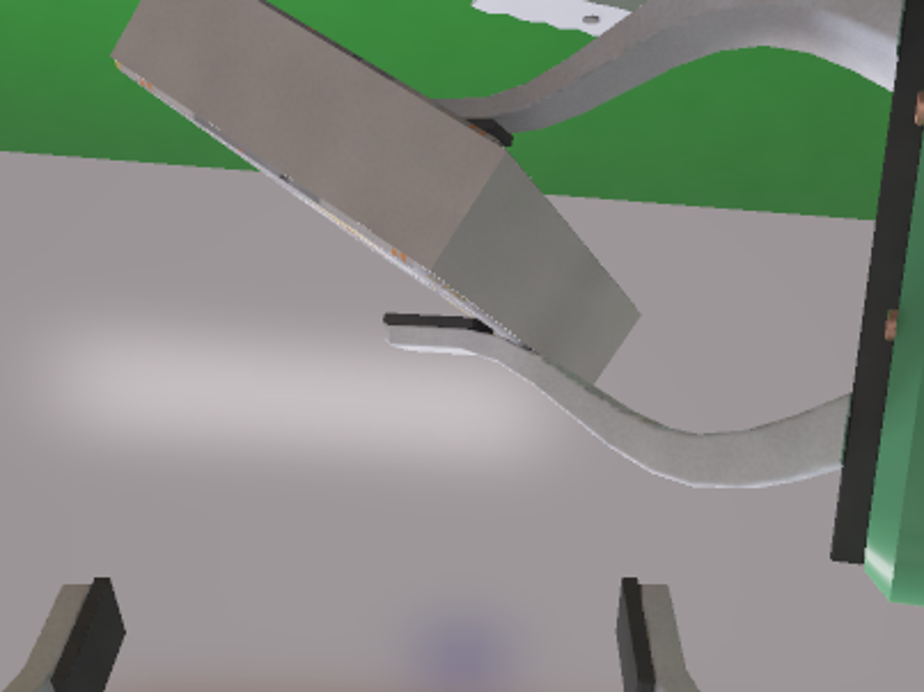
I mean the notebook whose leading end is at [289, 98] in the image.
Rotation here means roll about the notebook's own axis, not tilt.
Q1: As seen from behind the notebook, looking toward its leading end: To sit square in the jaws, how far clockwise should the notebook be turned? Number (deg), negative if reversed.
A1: 27.9
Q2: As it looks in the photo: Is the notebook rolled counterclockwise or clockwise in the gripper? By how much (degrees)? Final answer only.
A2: Clockwise, 27.9°
